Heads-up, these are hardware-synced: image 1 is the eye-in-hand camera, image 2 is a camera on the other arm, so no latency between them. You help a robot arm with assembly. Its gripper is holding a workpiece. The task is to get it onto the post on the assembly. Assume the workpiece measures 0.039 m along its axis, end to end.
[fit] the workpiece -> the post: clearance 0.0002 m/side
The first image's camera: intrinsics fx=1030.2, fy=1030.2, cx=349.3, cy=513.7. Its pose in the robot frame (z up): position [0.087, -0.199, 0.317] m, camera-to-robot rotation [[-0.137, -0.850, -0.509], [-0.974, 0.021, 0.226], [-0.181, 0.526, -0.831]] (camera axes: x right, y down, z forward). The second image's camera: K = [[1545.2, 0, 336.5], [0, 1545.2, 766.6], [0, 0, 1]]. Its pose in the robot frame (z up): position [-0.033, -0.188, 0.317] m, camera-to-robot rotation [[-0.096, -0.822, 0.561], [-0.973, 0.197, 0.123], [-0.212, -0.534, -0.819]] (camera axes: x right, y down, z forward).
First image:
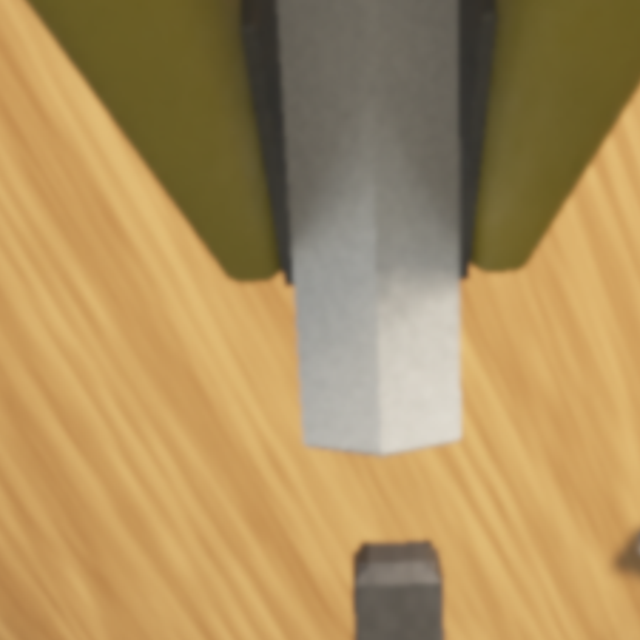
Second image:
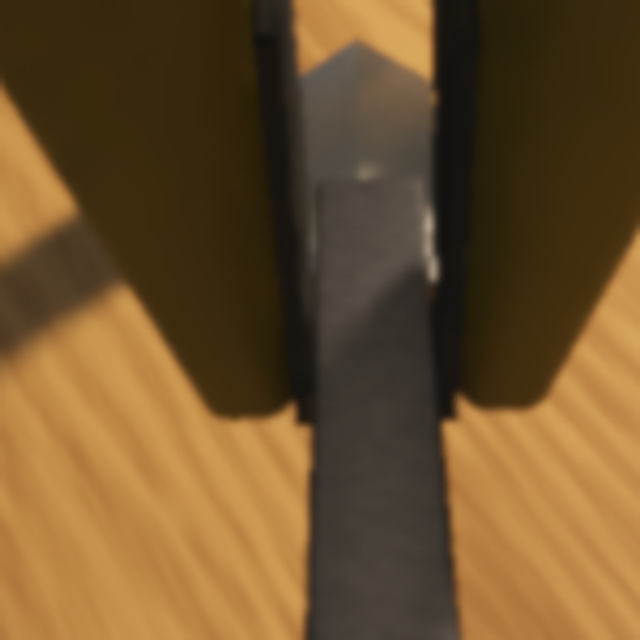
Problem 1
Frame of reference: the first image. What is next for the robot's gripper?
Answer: Move the workpiece 0.9 mm right and 11.7 mm toward the camera. Then push it straight on.
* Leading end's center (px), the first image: (381, 433)
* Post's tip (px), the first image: (396, 551)
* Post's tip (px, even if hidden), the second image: (371, 221)
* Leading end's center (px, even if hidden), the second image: (362, 348)
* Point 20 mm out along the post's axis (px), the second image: (367, 93)
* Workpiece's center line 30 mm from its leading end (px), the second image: (360, 164)
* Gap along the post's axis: 5.6 mm
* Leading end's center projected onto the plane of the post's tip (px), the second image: (363, 391)
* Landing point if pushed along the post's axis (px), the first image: (383, 499)
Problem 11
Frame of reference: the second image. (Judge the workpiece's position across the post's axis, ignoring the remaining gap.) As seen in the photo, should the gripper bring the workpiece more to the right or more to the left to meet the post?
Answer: It should bring it more to the right.
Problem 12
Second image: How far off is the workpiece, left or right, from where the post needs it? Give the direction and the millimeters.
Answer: 0.7 mm left
